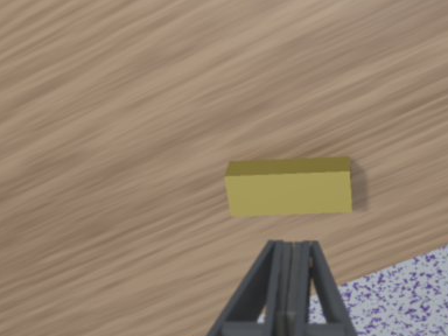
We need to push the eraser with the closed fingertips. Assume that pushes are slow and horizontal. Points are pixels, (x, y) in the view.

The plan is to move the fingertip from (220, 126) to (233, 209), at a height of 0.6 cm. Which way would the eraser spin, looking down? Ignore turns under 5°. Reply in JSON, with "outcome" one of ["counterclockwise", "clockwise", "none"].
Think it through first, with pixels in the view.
In the view, it goes mostly down.
The center of mass is at (290, 186).
The push's line passes left of the center of mass.
Pushing down, left of the center of mass, turns it counterclockwise.
Answer: {"outcome": "counterclockwise"}
